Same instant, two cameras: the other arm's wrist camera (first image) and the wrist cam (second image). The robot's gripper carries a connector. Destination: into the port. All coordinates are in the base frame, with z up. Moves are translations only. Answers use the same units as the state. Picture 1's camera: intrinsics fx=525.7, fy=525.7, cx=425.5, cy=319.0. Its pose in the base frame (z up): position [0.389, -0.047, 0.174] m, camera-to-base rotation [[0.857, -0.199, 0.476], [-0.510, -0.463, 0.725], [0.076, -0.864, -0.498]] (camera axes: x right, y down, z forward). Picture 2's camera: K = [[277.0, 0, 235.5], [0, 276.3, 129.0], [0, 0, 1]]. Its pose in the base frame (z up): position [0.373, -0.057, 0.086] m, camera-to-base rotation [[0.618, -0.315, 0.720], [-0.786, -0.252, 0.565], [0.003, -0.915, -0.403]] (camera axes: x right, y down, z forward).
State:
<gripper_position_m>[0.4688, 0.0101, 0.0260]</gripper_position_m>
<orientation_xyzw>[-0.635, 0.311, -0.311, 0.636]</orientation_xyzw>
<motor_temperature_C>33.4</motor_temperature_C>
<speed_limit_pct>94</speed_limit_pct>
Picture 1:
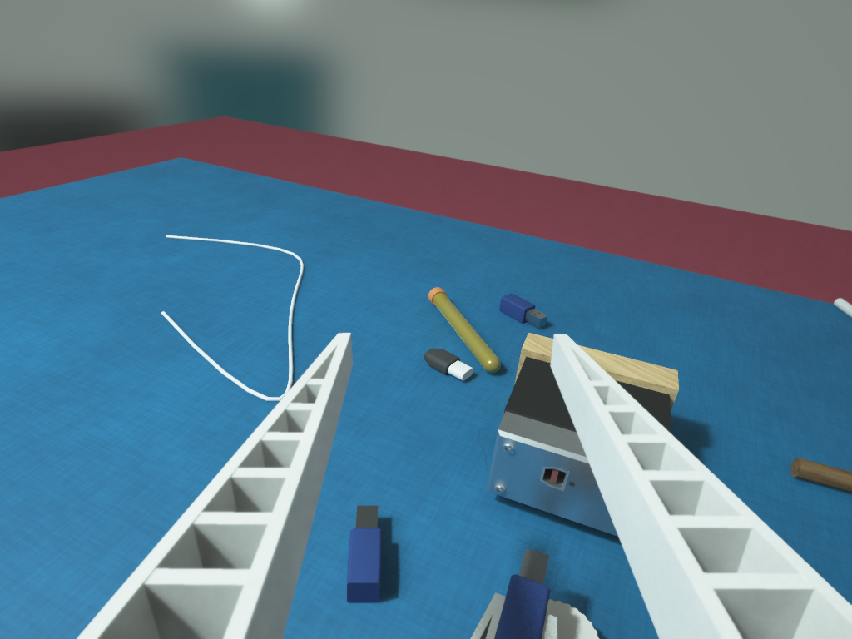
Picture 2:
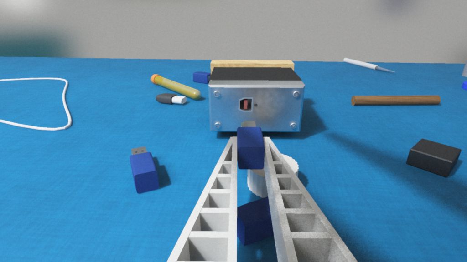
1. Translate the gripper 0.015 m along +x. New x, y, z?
[0.4838, 0.0101, 0.0260]
